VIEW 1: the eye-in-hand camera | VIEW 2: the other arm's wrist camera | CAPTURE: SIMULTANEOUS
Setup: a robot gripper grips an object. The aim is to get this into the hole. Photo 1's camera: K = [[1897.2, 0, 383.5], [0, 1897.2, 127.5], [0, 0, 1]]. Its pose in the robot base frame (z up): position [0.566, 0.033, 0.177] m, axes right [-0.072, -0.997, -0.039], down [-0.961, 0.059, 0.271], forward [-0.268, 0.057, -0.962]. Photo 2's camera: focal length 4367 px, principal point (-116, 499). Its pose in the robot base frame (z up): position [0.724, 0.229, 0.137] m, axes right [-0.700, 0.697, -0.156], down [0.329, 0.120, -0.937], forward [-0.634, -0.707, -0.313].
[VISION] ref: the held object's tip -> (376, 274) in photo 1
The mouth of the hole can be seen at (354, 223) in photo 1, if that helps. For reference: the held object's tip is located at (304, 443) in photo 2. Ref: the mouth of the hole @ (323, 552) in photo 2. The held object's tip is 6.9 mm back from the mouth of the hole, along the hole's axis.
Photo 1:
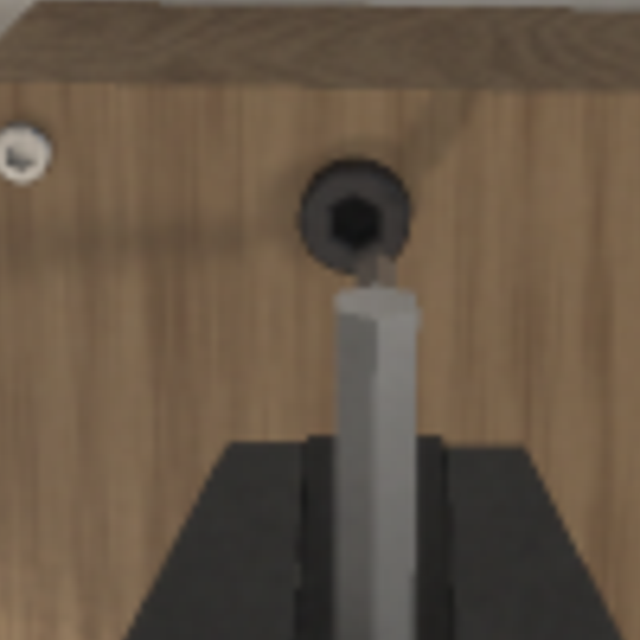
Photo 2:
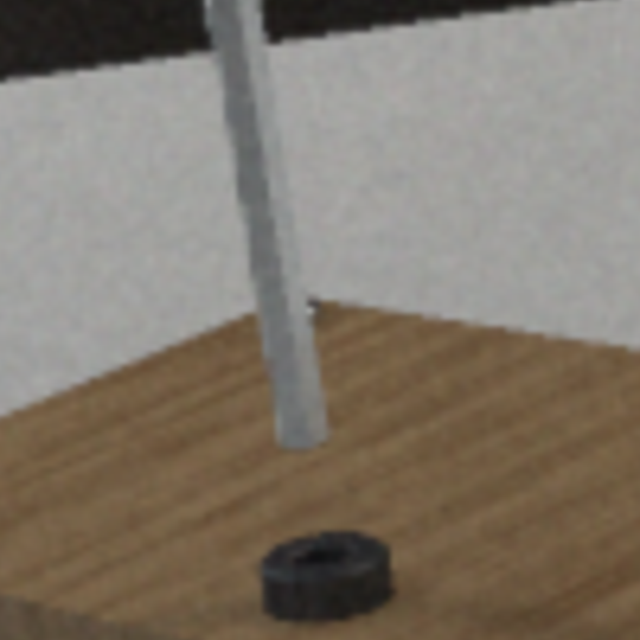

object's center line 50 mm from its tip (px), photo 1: (374, 627)
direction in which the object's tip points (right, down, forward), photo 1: [0.00, -0.27, 0.96]
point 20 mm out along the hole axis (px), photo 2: (284, 266)
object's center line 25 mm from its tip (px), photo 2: (245, 81)
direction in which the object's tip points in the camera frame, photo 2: [0.18, 0.94, 0.28]
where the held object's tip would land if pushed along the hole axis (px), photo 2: (317, 540)
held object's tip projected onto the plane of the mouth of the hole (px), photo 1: (380, 243)

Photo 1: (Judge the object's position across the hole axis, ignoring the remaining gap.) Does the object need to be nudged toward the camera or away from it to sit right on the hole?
Toward it

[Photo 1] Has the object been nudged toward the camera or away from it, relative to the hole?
Away from it

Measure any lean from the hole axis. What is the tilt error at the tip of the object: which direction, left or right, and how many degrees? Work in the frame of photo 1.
Left, 2°

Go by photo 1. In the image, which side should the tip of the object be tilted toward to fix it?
Right

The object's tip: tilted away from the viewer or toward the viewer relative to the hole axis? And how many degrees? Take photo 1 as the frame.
0°

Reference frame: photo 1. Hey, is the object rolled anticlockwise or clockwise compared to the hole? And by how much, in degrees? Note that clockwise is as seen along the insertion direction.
Hard to tell from this view: probably between 4° clockwise and 29° anticlockwise. A closer look or another angle would help.

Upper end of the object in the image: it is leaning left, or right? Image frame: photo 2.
left

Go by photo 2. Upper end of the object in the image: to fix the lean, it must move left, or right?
right
